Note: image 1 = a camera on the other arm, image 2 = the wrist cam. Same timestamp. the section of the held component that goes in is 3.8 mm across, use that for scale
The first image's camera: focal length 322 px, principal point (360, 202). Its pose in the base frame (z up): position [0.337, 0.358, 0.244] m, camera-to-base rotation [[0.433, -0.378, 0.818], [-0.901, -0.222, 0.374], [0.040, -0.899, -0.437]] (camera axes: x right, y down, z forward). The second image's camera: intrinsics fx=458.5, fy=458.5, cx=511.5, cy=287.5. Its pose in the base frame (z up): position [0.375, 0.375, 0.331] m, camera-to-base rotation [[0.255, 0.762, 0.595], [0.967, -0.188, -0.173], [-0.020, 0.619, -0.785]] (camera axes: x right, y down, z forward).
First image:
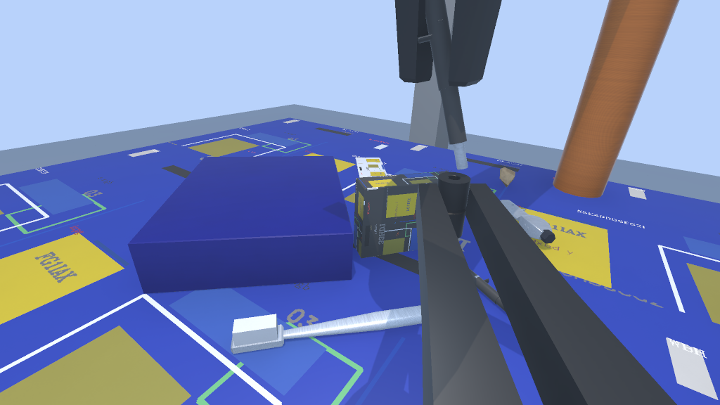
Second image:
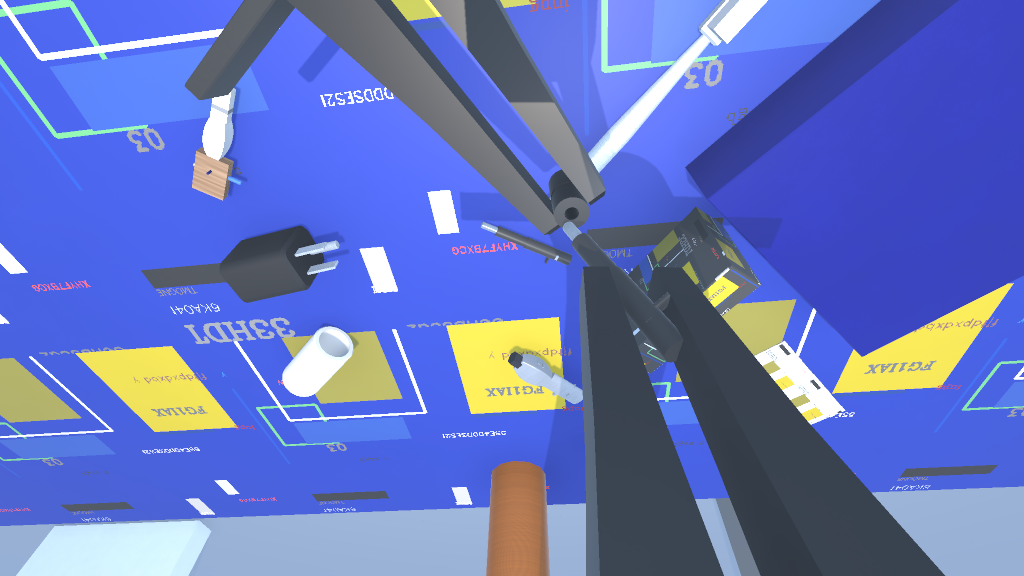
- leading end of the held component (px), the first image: (462, 168)
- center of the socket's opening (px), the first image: (454, 177)
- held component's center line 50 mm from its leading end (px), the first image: (436, 17)
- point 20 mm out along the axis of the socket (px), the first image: (461, 120)
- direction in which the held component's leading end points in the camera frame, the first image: [0.23, 0.95, 0.20]
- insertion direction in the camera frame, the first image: [0.00, 0.90, 0.44]
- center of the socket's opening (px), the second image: (571, 213)
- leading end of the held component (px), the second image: (567, 226)
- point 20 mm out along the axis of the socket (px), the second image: (580, 246)
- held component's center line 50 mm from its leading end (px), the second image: (660, 331)
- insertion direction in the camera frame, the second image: [-0.01, -0.59, 0.80]
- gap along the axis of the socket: 3 mm
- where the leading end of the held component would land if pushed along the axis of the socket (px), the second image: (566, 222)
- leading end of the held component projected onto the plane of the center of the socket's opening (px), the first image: (461, 176)

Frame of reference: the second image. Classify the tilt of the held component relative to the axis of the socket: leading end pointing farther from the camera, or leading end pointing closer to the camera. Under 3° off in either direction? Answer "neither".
closer

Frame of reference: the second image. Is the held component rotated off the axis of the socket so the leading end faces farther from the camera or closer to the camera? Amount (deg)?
closer, 7°

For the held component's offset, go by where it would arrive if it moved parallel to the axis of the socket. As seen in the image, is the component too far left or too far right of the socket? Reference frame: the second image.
Too far left

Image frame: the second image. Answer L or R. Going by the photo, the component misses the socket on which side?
L

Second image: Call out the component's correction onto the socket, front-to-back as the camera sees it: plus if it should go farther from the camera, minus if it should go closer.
-2 mm

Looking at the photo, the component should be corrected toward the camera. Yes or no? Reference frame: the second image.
Yes

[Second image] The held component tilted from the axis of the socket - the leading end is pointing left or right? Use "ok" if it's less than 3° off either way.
left

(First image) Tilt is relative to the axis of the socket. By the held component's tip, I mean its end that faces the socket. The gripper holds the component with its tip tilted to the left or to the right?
The tip is tilted to the right.

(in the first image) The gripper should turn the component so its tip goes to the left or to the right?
So the tip goes to the left.
